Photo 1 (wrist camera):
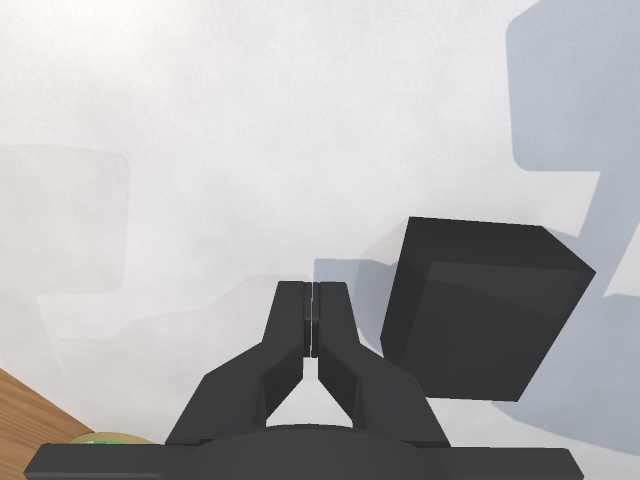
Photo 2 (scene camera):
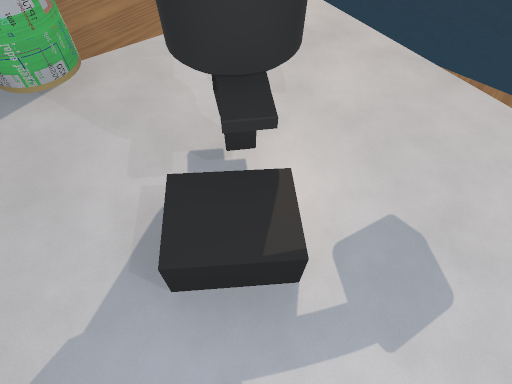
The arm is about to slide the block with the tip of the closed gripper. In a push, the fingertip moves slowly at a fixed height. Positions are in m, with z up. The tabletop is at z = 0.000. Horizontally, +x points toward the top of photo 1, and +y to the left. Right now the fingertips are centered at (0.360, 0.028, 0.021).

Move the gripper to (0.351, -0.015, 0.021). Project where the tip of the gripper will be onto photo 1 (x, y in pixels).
(430, 318)

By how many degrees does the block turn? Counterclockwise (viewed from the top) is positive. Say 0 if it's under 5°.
0
